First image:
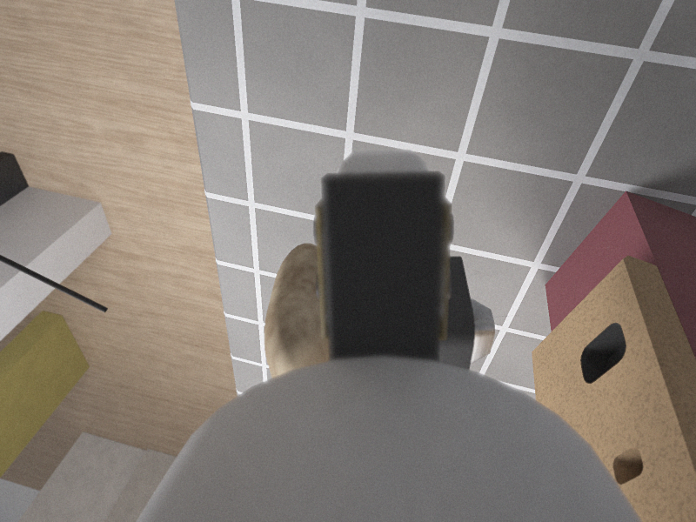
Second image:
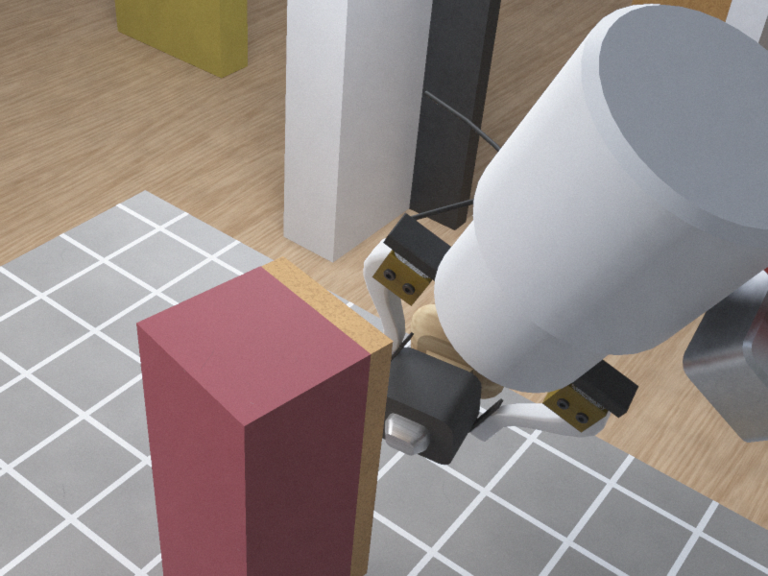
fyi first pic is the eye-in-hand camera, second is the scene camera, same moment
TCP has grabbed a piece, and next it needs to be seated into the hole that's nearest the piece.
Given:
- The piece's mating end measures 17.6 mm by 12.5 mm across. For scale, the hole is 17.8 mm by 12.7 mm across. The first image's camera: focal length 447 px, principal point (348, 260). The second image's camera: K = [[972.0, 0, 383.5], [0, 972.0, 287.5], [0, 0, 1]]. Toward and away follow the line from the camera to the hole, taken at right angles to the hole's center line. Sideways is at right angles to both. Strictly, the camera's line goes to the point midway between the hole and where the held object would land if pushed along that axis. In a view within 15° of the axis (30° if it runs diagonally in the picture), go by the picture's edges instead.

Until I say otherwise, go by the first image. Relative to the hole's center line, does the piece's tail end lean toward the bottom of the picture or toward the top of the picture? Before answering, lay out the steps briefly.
Leading end at (489, 331)
50 mm back along its center line: (307, 330)
If it were straight, that would be at (316, 267)
The difference has a component of 63.5 px toward the bottom of the picture
At about 3.64 px/mm, that's 63.5 / 3.64 = 17.4 mm
Its tail end leans asin(17.4 / 50) = 20° that way, so its leading end points toward the top of the picture
Answer: down

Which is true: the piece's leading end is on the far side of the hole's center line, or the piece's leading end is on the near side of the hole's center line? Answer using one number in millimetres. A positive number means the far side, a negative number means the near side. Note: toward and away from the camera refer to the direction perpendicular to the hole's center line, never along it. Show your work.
The first image: leading end at (489, 331), hole at (601, 353)
The second image: leading end at (399, 444), hole at (341, 499)
Let g be the gap along the axis, d the offset away from the first image's camera, and s the offset downward in the first image
s ≈ 5.0 mm
In the first image it looks 26.2 mm out along the axis: 0.85 g + 0.52 d - 0.01 s = 26.2
In the second image it looks 28.7 mm out along the axis: 0.9 g - 0.43 d + 0.11 s = 28.7
Solving: g = 31.1 mm, d = -0.4 mm
Answer: -0.4

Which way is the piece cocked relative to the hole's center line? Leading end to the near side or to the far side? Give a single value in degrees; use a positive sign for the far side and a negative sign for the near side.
-5

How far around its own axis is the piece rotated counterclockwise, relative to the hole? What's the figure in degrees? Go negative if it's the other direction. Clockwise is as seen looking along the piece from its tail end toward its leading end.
1

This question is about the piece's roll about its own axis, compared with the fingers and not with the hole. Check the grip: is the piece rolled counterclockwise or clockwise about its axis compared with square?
clockwise
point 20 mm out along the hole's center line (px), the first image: (533, 328)
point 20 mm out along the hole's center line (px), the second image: (382, 471)
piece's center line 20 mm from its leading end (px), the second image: (424, 406)
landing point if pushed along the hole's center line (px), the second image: (336, 486)
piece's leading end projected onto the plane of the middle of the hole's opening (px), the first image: (596, 371)
